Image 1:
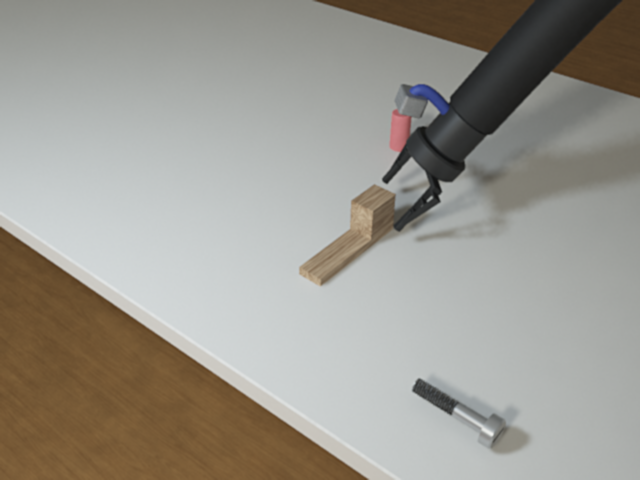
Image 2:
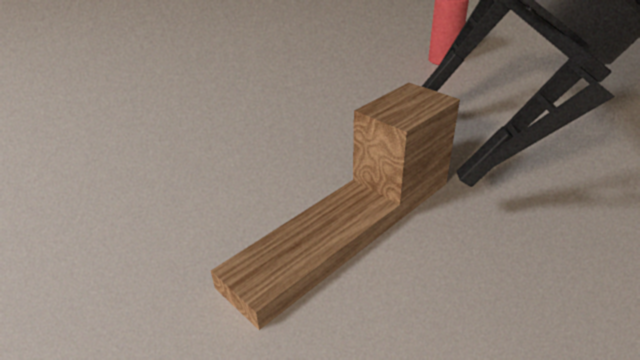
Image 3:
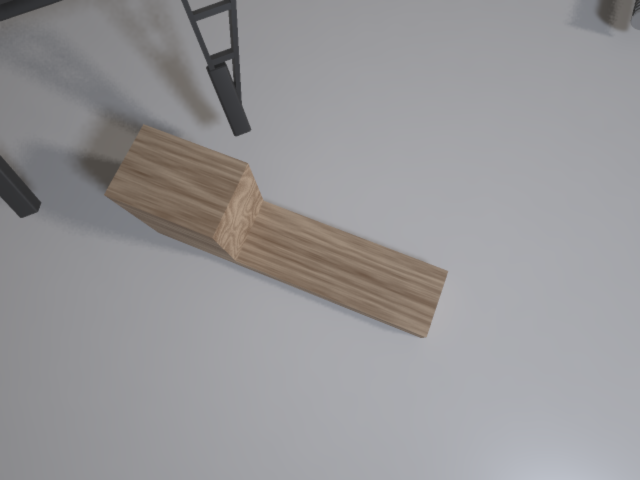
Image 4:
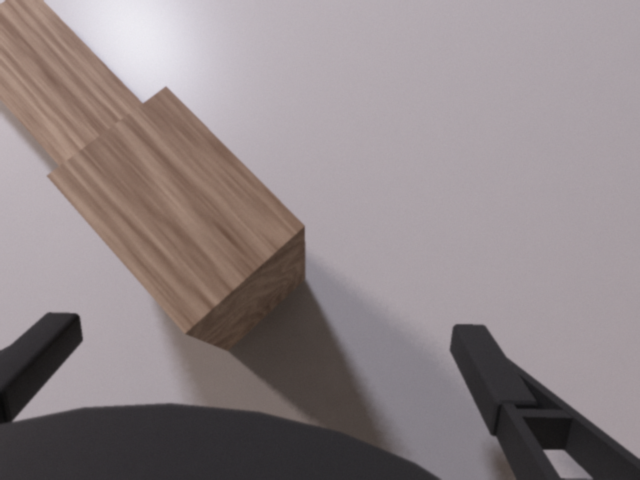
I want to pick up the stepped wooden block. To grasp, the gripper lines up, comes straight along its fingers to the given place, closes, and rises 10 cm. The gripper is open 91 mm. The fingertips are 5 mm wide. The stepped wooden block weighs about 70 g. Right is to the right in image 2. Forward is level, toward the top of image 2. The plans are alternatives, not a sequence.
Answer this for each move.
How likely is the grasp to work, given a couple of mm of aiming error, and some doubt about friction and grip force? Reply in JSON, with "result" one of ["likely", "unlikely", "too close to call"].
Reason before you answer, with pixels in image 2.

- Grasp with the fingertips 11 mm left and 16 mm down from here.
Open fingertips: [434, 201] and [407, 117]
Their height above the table: 13 mm
Way in: clear.
The fingers overlap it by 29 mm from their tips.
They meet a corner or a slope.
That's too steep for friction to hold.
Answer: {"result": "unlikely"}

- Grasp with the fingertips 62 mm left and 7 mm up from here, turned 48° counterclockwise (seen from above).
Open fingertips: [278, 99] and [400, 148]
Their height above the table: 36 mm
Way in: a finger hits the stepped wooden block at [425, 104].
Answer: {"result": "unlikely"}

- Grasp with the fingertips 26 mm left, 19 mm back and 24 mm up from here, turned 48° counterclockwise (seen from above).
Open fingertips: [336, 84] and [489, 136]
Their height above the table: 53 mm
Way in: clear.
The fingers overlap it by 4 mm from their tips.
Width at the pads: 32 mm
Once gripped, the pads press on it head-on.
Weight: about 70 g
Center of mass: [378, 176]
The pads can hold that.
Answer: {"result": "likely"}

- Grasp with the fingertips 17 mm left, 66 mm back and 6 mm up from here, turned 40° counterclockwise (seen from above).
Open fingertips: [367, 152] and [534, 245]
Their height above the table: 35 mm
Way in: a finger hits the stepped wooden block at [392, 105].
Answer: {"result": "unlikely"}

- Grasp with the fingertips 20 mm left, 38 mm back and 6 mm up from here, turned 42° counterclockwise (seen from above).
Open fingertips: [354, 126] and [502, 198]
Their height above the table: 35 mm
Way in: clear.
The fingers overlap it by 26 mm from their tips.
Width at the pads: 33 mm
Once gripped, the pads press on it head-on.
Weight: about 70 g
Center of mass: [378, 176]
The pads can hold that.
Answer: {"result": "likely"}
